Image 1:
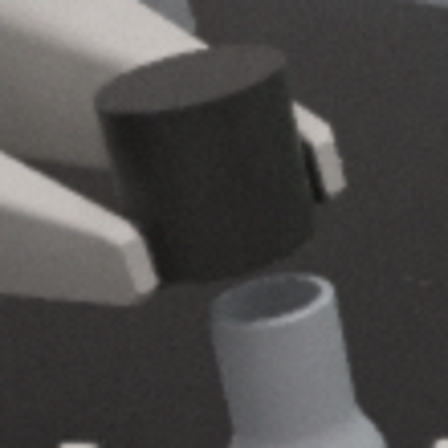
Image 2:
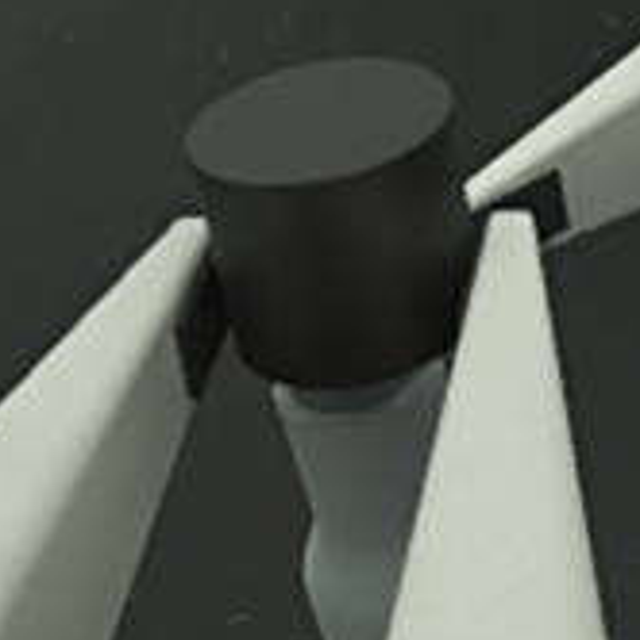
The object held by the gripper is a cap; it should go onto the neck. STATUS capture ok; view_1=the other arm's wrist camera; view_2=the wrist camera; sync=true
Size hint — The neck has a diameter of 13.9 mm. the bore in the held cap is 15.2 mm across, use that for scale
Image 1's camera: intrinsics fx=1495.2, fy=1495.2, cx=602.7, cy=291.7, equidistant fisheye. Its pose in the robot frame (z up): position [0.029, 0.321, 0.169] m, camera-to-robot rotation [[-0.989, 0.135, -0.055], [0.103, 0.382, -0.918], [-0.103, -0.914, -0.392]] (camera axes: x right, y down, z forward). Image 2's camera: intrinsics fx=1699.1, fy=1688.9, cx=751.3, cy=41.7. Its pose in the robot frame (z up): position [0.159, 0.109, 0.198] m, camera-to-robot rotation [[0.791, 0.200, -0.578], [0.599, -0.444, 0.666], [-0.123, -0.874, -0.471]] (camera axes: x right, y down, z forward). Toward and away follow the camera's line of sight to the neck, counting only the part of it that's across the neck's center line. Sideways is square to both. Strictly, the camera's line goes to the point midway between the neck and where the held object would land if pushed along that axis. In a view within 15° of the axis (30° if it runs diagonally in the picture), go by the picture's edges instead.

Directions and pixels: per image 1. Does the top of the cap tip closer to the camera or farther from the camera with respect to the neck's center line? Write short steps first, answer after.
Leading end at [226, 241]
10 mm back along its center line: [205, 154]
If it were straight, that would be at [208, 152]
The difference has a component of 1.5 px closer to the camera
At about 2.56 px/mm, that's 1.5 / 2.56 = 0.6 mm
Its top leans asin(0.6 / 10) = 3° that way, so its leading end points farther from the camera
=> closer
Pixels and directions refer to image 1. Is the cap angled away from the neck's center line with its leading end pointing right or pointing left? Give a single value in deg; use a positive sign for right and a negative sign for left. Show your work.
Leading end at [226, 241]
10 mm back along its center line: [205, 154]
If it were straight, that would be at [208, 152]
The difference has a component of 2.7 px left
At about 9.56 px/mm, that's 2.7 / 9.56 = 0.3 mm
Its top leans asin(0.3 / 10) = 2° that way, so its leading end points right
=> 2
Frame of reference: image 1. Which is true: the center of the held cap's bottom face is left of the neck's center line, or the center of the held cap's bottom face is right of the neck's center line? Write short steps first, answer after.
Leading end at [226, 241], neck at [269, 298]
Gap along the axis ≈ 7.0 mm
Pushed straight on, it lands at [238, 302]
Its miss has a component of 31.0 px left
Scale that way ≈ 9.22 px/mm
Offset = 31.0 / 9.22 = 3.4 mm
=> left
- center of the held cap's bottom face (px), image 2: [362, 317]
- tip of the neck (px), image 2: [356, 369]
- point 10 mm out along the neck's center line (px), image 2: [328, 273]
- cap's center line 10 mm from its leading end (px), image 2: [340, 212]
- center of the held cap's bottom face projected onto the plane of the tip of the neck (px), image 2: [382, 383]
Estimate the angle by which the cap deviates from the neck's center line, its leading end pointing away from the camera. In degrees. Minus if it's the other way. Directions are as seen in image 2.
-1
